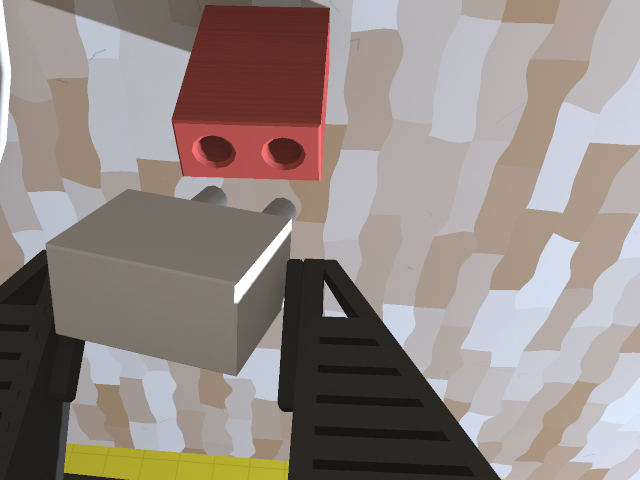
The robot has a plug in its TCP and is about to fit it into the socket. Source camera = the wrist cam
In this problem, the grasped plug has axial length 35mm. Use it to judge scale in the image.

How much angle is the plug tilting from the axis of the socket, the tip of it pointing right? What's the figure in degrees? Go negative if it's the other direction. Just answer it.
18
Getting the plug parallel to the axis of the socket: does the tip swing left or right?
Left
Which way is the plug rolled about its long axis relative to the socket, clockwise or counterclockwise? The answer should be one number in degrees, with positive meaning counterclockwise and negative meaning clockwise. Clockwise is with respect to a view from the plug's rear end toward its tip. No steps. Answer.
0
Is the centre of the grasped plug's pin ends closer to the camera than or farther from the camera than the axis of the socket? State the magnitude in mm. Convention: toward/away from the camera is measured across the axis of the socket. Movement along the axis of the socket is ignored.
1.5 mm farther
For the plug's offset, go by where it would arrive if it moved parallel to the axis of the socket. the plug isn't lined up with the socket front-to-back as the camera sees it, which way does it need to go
forward, toward the camera
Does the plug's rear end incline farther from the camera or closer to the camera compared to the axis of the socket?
Closer
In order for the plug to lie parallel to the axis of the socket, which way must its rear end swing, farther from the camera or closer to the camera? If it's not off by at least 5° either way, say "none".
Farther
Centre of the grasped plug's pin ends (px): (248, 205)
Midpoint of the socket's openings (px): (248, 152)
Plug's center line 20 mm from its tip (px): (195, 256)
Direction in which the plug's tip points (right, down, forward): [0.28, -0.40, 0.87]
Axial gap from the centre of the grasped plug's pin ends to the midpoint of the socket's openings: 10.8 mm
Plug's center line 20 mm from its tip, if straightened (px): (231, 303)
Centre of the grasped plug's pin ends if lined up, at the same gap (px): (240, 197)
